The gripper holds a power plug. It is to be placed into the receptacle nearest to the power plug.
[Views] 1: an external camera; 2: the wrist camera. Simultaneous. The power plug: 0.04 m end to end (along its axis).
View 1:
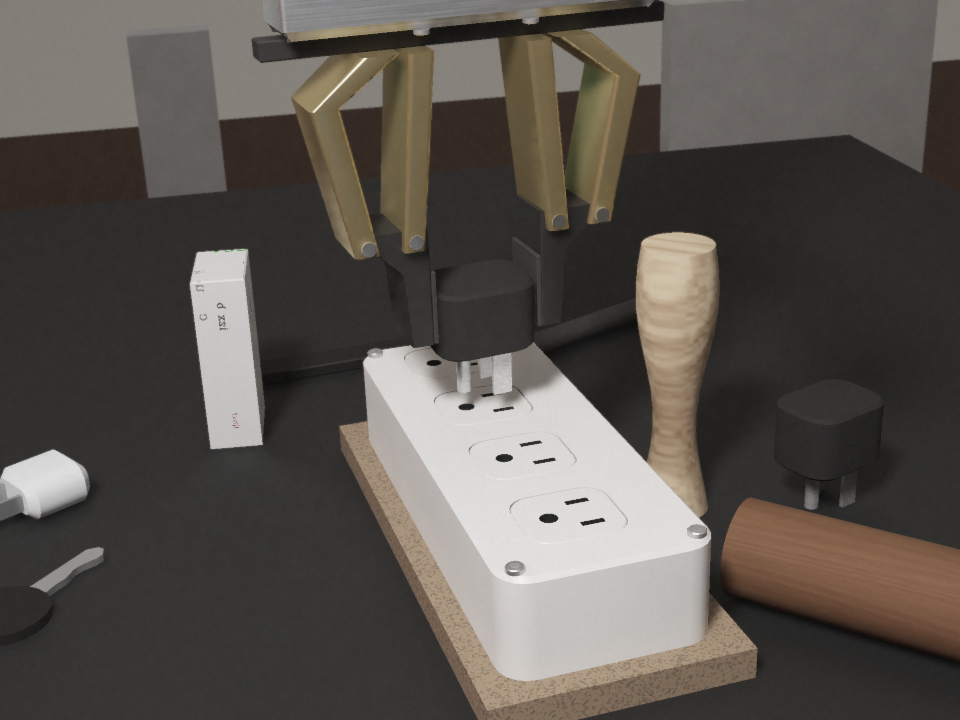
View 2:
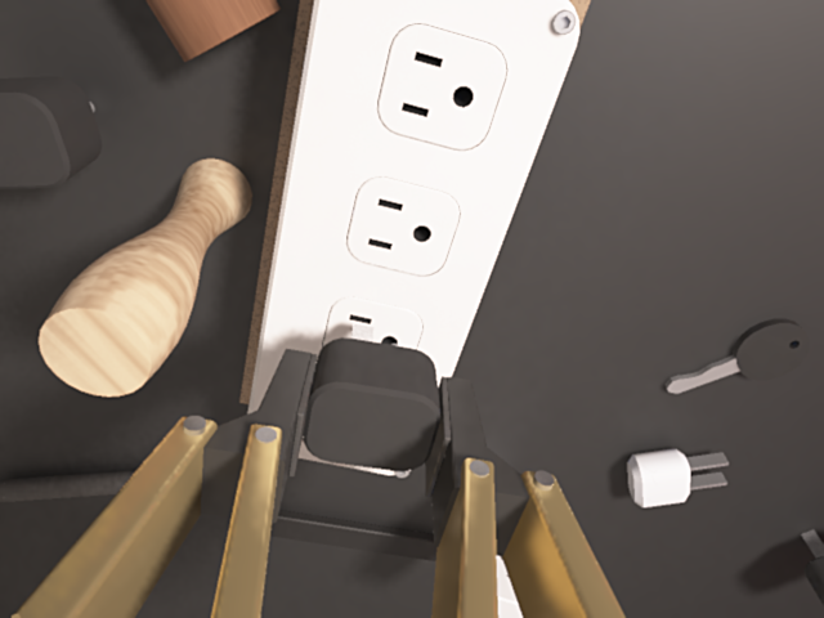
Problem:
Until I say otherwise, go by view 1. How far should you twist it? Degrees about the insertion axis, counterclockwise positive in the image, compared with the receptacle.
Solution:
-3
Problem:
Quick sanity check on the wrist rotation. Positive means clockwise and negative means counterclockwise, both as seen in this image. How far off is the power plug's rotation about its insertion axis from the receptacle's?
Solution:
-3°
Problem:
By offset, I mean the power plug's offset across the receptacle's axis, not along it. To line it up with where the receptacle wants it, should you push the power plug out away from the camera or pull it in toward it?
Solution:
Push out
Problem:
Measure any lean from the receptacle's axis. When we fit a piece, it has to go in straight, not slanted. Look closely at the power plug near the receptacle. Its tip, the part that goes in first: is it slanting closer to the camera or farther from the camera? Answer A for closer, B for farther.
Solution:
B
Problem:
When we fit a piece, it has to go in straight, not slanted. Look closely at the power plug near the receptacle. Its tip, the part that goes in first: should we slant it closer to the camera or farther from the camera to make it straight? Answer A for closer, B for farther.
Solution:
A
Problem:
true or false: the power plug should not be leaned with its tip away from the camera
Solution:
true
